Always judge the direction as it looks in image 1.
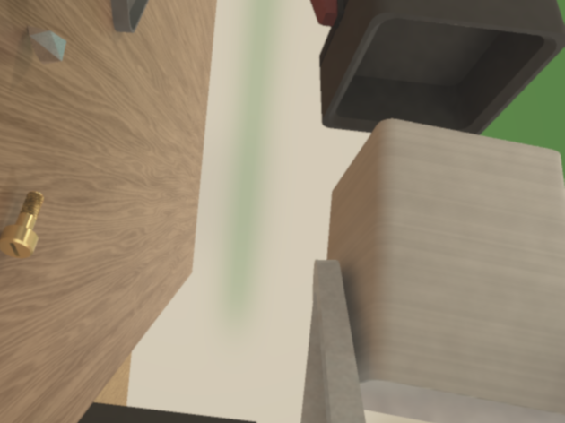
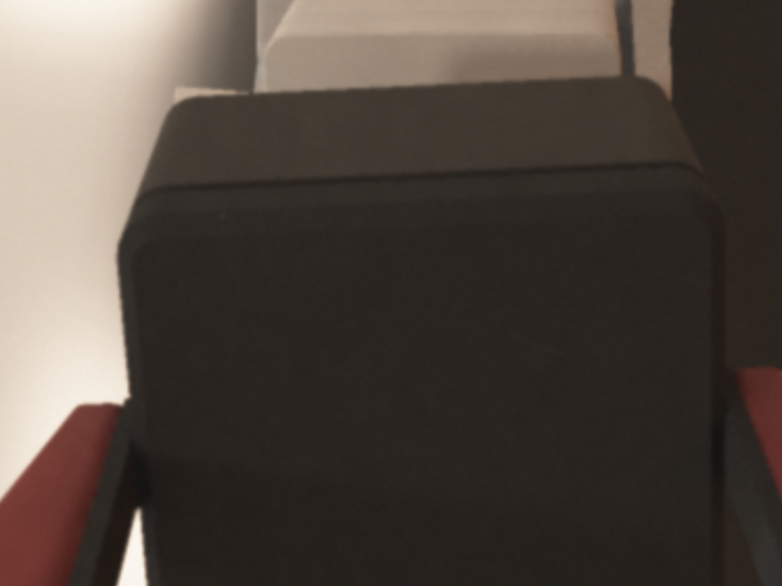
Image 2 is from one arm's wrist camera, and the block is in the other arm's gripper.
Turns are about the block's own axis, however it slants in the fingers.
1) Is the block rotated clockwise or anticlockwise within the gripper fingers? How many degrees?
Clockwise, 10.4°
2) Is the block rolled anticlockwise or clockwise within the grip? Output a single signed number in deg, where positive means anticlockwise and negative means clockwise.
-10.4
